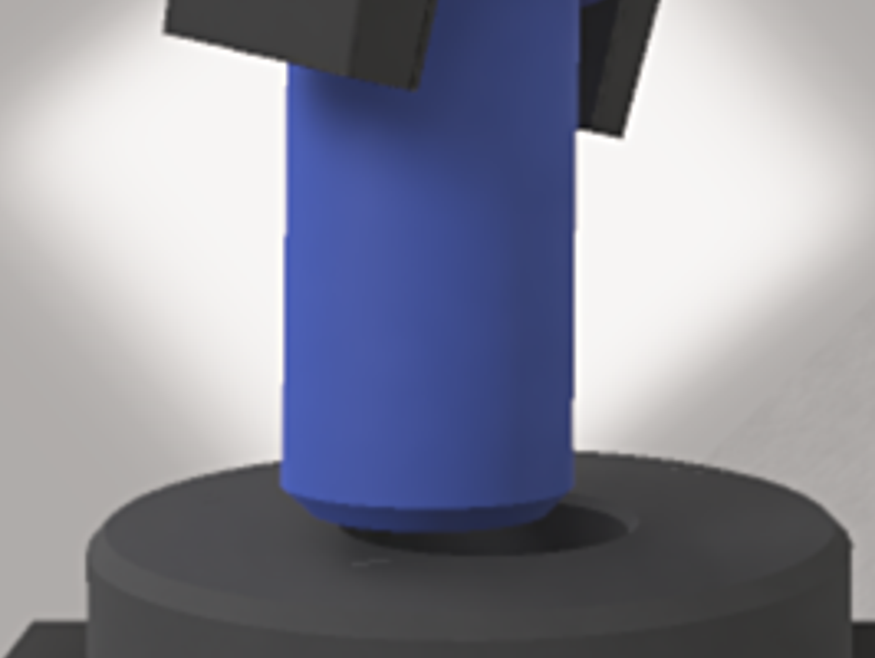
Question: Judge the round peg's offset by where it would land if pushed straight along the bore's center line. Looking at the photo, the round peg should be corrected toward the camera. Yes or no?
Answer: No

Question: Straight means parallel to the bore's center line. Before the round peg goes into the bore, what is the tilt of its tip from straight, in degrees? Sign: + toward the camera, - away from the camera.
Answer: +2°

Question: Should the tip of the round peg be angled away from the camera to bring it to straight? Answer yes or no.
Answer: yes

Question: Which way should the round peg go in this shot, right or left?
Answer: It should go right.
